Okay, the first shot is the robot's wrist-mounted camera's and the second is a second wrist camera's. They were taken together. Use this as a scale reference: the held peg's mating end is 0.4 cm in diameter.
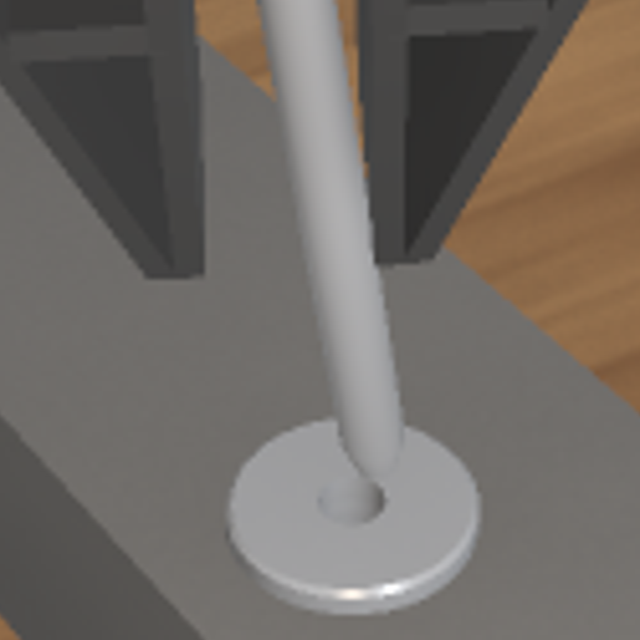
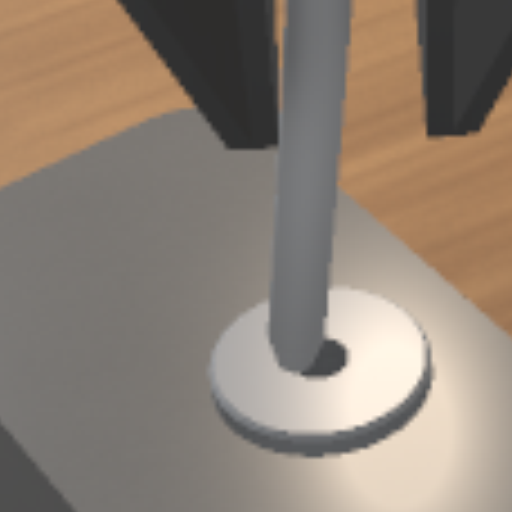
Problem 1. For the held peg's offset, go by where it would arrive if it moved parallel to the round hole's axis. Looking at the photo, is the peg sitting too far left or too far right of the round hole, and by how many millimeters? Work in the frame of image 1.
Too far right, 2 mm
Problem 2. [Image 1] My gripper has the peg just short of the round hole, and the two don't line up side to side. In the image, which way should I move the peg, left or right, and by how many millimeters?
Left, 2 mm
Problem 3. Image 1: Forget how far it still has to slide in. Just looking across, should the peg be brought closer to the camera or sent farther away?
closer
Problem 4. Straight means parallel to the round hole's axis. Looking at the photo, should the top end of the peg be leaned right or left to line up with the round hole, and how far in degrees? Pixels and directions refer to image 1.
Right, 8°
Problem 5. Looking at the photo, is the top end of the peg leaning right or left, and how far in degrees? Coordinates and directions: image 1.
Left, 8°
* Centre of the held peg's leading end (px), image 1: (377, 465)
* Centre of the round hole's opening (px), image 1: (351, 501)
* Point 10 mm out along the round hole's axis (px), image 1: (351, 381)
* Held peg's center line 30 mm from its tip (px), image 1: (305, 56)
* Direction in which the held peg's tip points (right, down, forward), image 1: [0.18, 0.60, 0.78]
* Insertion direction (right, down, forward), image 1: [0.05, 0.60, 0.80]
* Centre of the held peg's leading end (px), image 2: (294, 360)
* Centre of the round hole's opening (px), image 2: (319, 358)
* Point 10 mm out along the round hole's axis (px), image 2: (308, 247)
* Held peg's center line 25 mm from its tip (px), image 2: (315, 58)
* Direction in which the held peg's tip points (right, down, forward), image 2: [-0.04, 0.63, 0.78]
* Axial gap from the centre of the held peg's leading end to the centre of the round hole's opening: 1 mm
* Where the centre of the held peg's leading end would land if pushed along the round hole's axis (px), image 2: (296, 375)
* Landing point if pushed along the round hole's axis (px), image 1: (377, 481)
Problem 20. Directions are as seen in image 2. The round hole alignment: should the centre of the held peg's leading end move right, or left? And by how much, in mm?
Right, 2 mm
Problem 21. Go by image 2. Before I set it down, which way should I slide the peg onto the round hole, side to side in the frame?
Right
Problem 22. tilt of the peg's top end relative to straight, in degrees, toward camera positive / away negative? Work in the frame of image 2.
+2°
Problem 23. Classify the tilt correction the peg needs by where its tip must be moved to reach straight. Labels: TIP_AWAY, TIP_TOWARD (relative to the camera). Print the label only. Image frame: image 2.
TIP_TOWARD
